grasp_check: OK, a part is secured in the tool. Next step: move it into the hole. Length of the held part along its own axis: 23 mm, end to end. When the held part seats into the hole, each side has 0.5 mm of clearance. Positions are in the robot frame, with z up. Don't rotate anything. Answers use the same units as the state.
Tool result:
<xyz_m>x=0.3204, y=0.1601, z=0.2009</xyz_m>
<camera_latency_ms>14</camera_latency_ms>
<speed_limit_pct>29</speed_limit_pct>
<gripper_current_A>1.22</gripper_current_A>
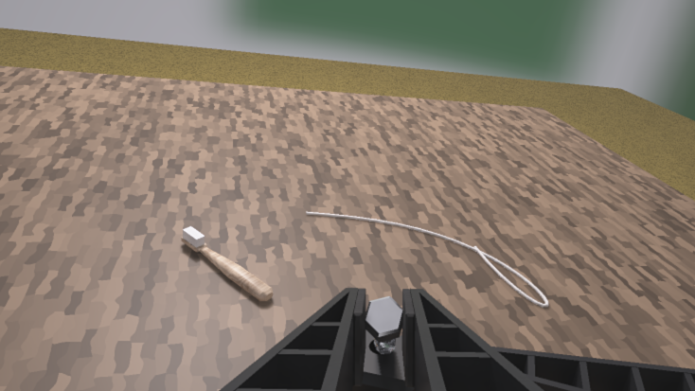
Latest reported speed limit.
29%
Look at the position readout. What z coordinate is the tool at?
0.2009
